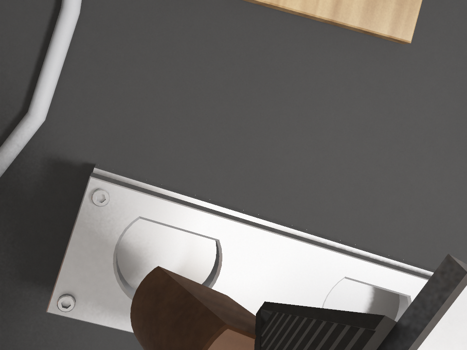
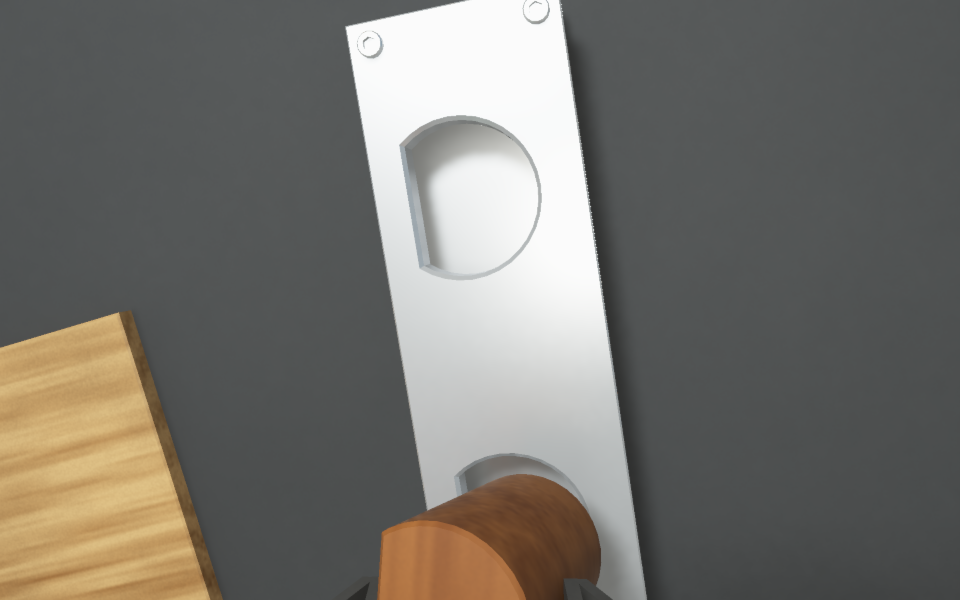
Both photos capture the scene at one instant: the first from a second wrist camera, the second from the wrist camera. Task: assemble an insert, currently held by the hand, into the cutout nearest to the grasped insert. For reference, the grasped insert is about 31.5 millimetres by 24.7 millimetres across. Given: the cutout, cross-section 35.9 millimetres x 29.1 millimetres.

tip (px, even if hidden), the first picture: (180, 307)
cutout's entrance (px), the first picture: (168, 260)
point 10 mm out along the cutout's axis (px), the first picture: (170, 270)
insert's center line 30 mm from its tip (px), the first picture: (218, 344)
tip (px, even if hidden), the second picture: (526, 549)
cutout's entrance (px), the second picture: (512, 529)
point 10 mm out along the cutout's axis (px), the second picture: (508, 547)
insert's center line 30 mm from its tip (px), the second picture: (478, 590)
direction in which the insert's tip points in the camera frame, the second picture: [0.34, 0.07, 0.94]
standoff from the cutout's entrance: 22 mm
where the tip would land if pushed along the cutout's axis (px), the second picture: (535, 509)
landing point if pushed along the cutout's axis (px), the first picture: (175, 279)
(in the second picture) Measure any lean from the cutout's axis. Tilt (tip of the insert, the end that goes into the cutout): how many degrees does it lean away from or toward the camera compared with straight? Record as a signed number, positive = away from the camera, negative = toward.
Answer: 7.7°
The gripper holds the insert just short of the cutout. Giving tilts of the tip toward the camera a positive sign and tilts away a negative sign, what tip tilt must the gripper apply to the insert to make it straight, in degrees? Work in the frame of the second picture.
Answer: +7.7°
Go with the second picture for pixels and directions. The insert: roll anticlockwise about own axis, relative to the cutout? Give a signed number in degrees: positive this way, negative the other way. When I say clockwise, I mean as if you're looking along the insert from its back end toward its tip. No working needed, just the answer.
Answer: -10.3
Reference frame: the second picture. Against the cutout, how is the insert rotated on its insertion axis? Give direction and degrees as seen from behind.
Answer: Clockwise 10.3°
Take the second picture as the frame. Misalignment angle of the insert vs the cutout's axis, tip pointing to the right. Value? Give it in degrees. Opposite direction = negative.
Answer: 13.2
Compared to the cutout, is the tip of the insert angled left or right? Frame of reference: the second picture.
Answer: Right.
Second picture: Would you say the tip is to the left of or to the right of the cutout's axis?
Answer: right
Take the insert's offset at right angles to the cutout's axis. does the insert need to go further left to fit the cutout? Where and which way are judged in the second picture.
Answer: yes
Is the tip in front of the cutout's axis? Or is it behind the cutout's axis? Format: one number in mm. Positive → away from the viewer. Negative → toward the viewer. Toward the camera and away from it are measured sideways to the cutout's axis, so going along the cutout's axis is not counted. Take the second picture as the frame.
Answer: -6
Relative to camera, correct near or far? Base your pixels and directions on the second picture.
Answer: Far
